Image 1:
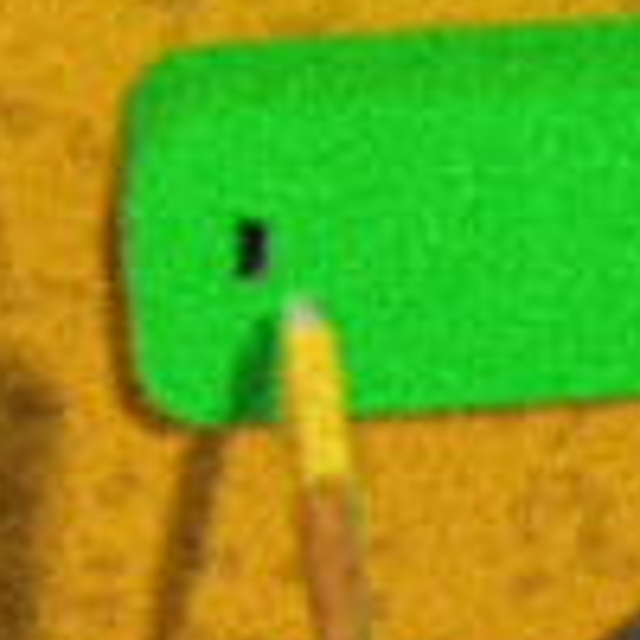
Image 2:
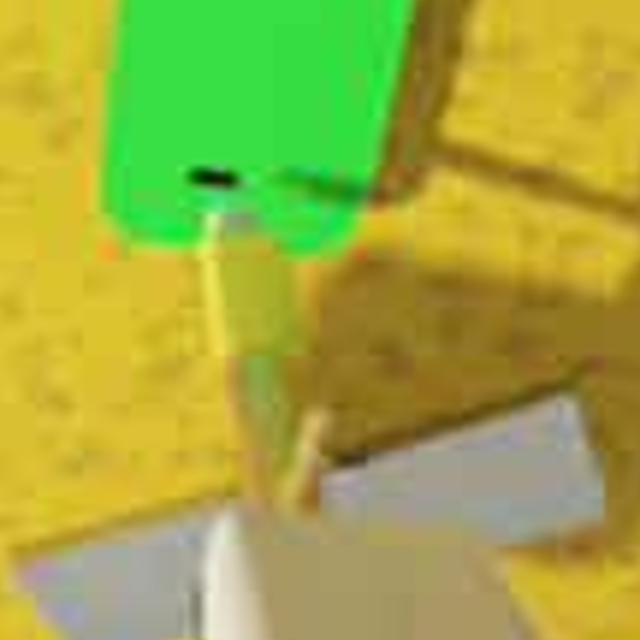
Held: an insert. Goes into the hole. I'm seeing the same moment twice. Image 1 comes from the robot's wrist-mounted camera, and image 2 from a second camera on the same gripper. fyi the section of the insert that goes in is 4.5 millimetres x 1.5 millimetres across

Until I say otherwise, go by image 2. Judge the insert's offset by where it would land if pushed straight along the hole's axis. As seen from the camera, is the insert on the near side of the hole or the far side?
near
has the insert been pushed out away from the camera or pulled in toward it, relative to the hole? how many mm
pulled in toward the camera, 2 mm
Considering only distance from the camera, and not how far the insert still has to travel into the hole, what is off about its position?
It is too close to the camera
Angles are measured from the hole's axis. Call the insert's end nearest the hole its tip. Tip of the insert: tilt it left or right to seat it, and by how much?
Right by 3°
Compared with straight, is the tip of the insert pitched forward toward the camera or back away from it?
The tip is pitched forward toward the camera.
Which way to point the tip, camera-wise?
Away from the camera.
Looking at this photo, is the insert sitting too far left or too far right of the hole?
It's sitting too far right.
